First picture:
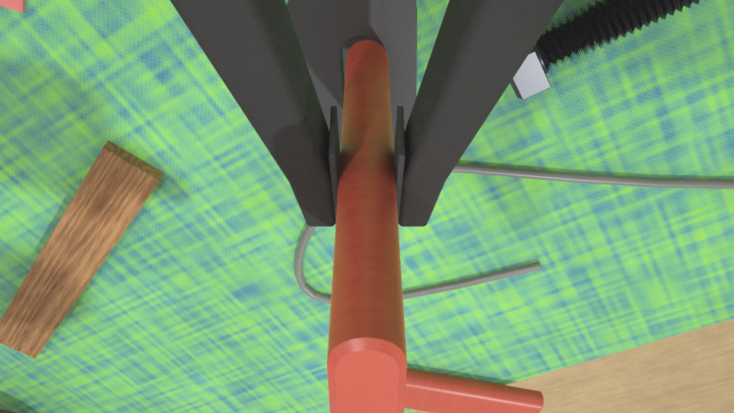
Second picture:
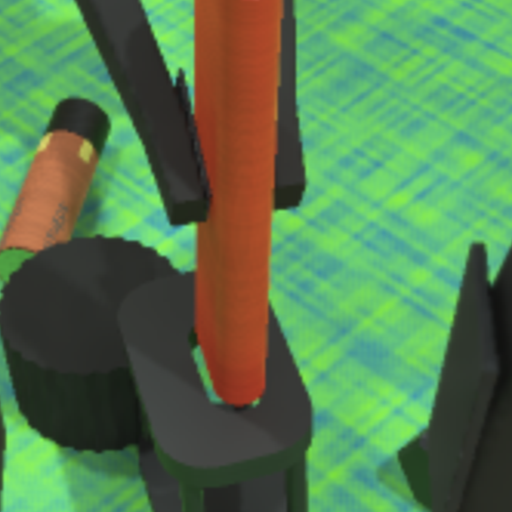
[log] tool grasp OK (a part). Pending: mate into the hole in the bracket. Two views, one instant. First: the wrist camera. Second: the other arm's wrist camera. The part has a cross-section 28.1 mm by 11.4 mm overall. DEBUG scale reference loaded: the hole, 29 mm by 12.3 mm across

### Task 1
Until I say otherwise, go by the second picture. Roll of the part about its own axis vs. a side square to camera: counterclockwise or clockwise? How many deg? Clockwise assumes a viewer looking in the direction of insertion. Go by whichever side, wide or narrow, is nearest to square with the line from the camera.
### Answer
14° counterclockwise

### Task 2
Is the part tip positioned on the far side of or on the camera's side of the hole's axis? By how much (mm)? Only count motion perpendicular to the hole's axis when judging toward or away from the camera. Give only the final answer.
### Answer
0 mm

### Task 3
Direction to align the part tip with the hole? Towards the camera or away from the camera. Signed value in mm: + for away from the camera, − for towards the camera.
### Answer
0

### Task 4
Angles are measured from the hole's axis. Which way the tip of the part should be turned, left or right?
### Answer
It should be turned to the right.

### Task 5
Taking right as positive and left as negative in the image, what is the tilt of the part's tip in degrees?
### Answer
-3°

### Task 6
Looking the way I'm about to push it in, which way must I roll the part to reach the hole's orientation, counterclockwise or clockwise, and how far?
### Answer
Counterclockwise, 2°.

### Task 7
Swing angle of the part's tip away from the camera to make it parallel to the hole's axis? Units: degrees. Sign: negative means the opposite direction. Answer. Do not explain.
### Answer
1

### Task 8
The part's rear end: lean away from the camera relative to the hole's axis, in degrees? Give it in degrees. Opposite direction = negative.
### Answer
1

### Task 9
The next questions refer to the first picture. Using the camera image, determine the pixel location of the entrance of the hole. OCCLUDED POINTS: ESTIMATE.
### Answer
(363, 83)

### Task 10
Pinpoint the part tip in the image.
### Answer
(366, 85)

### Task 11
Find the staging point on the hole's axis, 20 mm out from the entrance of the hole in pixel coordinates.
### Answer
(358, 118)

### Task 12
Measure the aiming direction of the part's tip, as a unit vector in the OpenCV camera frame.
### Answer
[0.00, -0.61, 0.79]

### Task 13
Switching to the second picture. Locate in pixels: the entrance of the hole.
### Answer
(225, 363)

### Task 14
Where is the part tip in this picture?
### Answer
(229, 362)

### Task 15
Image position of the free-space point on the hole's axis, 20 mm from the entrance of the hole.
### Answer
(220, 302)

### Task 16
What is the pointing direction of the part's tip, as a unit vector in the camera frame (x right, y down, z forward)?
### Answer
[-0.01, 0.61, 0.79]

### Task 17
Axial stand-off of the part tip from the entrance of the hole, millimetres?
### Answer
0 mm

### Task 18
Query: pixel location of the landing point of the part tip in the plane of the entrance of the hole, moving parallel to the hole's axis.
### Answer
(229, 363)

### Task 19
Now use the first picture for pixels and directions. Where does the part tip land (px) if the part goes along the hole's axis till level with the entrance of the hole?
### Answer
(367, 84)
